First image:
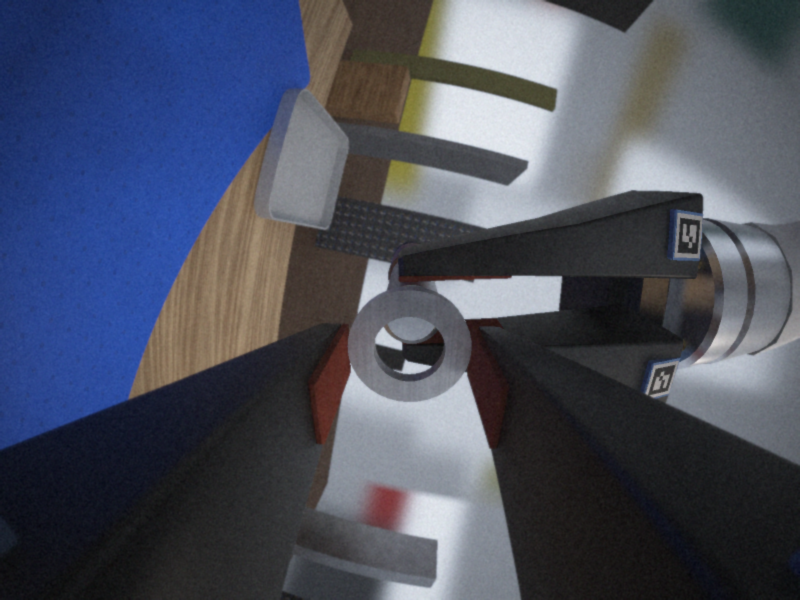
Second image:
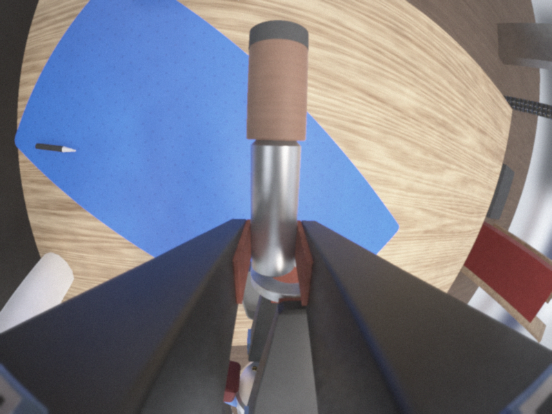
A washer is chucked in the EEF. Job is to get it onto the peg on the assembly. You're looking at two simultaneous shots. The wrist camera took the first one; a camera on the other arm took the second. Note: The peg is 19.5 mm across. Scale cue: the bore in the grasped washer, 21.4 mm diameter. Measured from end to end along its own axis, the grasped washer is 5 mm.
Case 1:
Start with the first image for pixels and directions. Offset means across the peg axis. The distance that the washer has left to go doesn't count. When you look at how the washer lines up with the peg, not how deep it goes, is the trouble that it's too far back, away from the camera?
Yes
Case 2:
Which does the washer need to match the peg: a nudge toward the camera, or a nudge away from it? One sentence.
It needs a nudge toward the camera.
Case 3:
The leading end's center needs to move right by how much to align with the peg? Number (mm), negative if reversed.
0.5
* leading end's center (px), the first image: (409, 343)
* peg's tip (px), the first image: (411, 317)
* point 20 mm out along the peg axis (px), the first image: (411, 344)
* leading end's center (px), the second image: (290, 269)
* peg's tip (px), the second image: (272, 267)
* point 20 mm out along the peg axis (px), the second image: (272, 300)
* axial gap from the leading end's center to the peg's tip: 1.5 mm
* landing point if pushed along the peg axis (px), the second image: (290, 267)
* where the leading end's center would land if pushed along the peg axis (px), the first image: (409, 342)
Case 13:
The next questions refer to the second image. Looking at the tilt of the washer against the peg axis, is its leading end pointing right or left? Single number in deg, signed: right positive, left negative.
0
